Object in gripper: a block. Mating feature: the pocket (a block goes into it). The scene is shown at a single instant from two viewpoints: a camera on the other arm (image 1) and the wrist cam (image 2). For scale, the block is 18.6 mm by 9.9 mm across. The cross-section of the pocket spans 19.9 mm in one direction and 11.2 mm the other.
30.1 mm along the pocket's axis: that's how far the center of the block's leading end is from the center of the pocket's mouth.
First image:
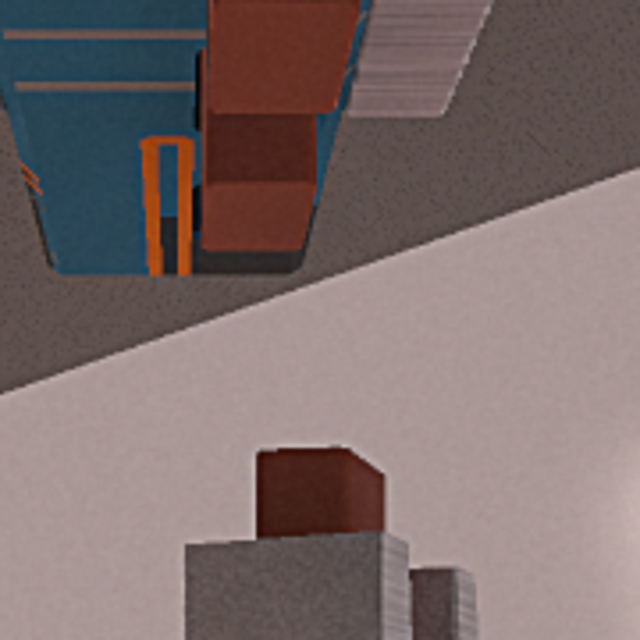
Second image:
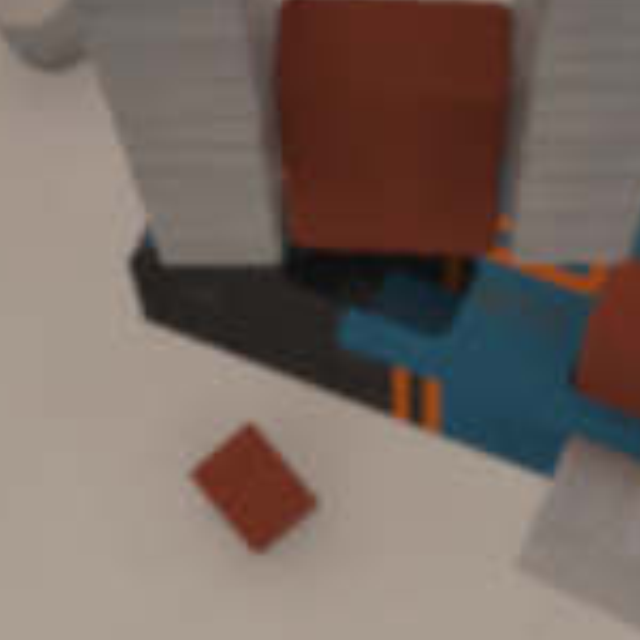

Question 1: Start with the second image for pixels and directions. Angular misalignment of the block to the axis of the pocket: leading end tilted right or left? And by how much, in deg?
0.3° right
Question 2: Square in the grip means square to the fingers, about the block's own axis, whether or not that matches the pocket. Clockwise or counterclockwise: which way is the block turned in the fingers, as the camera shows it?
clockwise
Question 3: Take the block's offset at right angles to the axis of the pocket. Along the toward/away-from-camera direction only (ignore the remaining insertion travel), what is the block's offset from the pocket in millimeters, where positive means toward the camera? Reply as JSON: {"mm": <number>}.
{"mm": 10}
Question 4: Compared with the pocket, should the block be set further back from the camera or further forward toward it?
Further back
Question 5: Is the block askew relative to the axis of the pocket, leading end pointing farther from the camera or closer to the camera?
closer
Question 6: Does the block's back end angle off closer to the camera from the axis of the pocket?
no
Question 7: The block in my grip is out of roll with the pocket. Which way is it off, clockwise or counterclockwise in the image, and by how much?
Counterclockwise, by 19.8°.
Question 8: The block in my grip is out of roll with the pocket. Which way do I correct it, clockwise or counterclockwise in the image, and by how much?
Clockwise, by 19.8°.
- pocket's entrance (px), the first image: [240, 213]
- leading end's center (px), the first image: [323, 462]
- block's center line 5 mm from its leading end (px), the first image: [322, 509]
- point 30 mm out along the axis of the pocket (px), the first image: [242, 471]
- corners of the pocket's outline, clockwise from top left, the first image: [192, 182], [295, 182], [283, 241], [191, 241]
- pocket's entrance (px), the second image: [379, 266]
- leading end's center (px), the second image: [396, 204]
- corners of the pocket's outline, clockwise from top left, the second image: [315, 192], [485, 256], [445, 343], [273, 277]
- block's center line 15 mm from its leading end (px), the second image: [394, 107]
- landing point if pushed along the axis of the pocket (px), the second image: [397, 351]
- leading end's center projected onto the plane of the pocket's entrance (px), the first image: [318, 195]
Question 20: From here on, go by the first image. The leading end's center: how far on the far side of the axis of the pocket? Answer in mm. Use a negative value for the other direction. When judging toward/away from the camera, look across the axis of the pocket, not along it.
-5
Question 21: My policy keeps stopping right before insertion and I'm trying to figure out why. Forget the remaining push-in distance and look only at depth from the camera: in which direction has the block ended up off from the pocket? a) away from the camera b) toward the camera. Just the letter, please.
b
